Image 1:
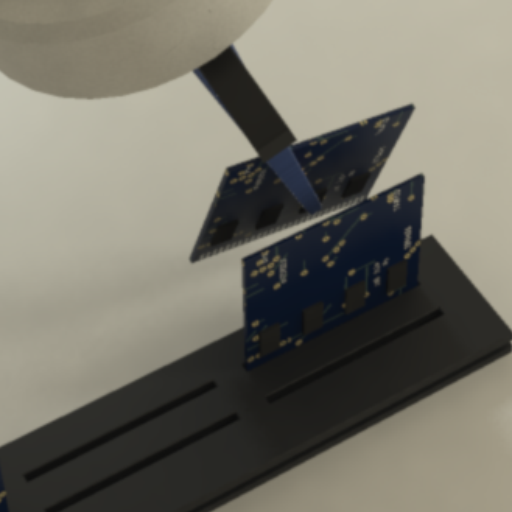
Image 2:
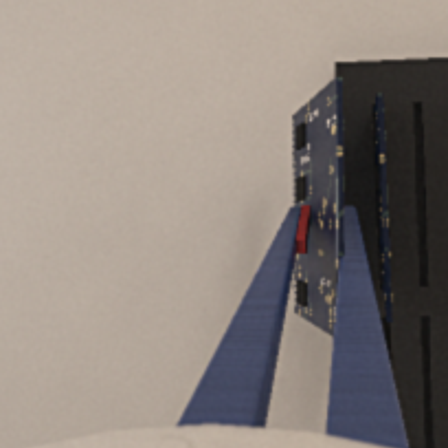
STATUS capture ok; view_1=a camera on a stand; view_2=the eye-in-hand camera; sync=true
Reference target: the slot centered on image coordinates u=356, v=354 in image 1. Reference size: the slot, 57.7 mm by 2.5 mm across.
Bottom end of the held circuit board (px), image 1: (279, 228)
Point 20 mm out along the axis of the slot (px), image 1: (357, 311)
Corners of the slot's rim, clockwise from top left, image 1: (265, 396), (438, 307), (443, 313), (270, 402)
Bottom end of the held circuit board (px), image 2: (295, 214)
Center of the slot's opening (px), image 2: (420, 196)
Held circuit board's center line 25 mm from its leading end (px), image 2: (313, 211)
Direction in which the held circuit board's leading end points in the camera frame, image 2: [-0.27, 0.00, 0.96]
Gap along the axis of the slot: 17.7 mm
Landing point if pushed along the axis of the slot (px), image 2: (301, 209)
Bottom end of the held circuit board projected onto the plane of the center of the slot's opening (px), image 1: (279, 267)
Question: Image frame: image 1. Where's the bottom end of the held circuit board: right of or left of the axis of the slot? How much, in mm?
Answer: Left, 22.2 mm
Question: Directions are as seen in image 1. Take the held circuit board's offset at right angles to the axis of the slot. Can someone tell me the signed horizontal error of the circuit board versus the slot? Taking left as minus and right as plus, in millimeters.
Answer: -22.2 mm
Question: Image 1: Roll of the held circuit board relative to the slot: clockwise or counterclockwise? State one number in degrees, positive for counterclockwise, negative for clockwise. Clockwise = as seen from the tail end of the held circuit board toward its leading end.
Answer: -3
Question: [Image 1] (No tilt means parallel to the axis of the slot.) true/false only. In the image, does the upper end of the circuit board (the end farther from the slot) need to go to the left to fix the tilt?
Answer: true
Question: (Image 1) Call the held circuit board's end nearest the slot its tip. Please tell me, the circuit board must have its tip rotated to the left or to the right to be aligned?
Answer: To the right.
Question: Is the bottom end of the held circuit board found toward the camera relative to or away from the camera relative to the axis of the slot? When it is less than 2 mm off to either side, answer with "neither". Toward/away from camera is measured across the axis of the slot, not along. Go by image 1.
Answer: Away
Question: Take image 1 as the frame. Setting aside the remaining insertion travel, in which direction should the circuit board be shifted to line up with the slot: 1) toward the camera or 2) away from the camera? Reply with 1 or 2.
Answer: 1
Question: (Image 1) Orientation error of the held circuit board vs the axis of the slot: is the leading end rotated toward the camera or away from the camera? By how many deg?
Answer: Away, 11°
